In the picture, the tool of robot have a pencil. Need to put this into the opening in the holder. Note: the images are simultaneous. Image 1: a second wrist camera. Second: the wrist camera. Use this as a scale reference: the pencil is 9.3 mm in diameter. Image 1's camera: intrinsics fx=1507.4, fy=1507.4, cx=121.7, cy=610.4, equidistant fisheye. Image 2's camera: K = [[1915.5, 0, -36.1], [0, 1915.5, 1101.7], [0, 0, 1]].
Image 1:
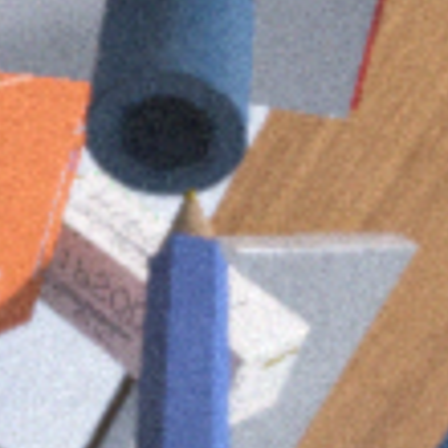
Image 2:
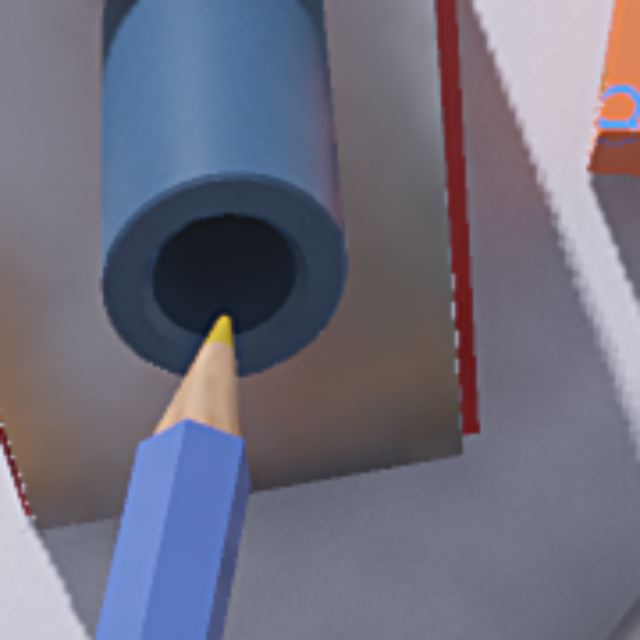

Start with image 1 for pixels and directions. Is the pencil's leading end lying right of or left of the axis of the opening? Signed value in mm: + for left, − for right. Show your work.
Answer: Leading end at [190, 191], opening at [165, 138]
Gap along the axis ≈ 9.1 mm
Pushed straight in, it lands at [195, 144]
Its miss has a component of 30.6 px right
Scale that way ≈ 8.1 px/mm
Offset = 30.6 / 8.1 = 3.8 mm
Answer: -3.8
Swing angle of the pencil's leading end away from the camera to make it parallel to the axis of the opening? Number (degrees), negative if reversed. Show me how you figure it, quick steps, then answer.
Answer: If it were straight, the pencil would be seen about 41° from end-on
It's seen about 31° from end-on
Its back end leans 41 - 31 = 10° closer to the camera, so its leading end points farther from the camera
Answer: -10
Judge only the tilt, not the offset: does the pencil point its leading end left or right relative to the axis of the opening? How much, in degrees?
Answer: Left, 2 deg
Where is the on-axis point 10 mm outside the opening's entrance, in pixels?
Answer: [159, 190]
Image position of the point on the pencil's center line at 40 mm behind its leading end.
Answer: [184, 402]
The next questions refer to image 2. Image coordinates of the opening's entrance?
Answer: [224, 284]
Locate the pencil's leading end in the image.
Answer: [224, 321]
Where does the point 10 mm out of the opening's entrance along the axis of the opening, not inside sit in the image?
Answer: [228, 367]
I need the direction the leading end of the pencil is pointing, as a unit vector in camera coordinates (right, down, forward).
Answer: [0.20, -0.87, 0.44]
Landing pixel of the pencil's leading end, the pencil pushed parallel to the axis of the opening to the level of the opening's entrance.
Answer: [221, 246]
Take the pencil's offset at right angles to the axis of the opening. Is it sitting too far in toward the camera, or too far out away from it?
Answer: Too far in toward the camera
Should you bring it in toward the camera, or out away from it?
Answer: Out away from it
